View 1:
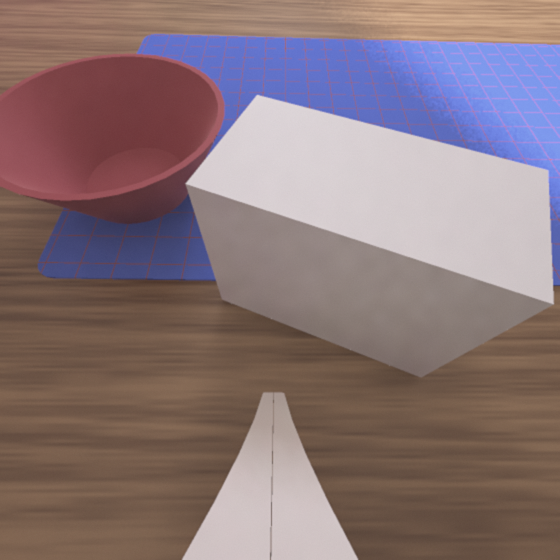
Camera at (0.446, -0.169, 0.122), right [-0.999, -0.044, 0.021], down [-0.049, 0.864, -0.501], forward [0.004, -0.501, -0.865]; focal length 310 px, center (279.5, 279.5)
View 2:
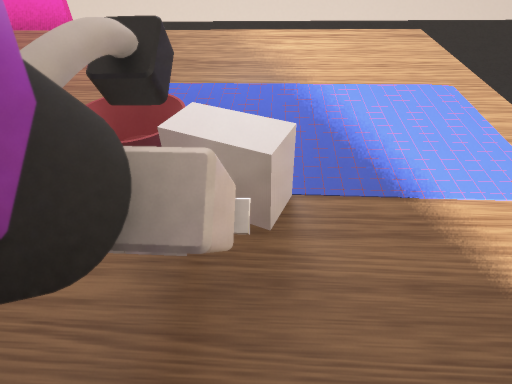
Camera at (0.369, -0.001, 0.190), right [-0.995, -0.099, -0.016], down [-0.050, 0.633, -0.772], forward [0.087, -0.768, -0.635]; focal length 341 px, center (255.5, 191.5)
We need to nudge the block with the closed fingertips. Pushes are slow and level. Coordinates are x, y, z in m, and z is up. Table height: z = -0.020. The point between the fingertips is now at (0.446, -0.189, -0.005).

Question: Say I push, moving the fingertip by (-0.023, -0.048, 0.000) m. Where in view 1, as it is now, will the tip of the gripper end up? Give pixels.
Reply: (328, 293)

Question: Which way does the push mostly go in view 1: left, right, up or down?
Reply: up

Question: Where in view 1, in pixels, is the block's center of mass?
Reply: (347, 249)

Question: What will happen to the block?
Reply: It slides along with almost no turn.
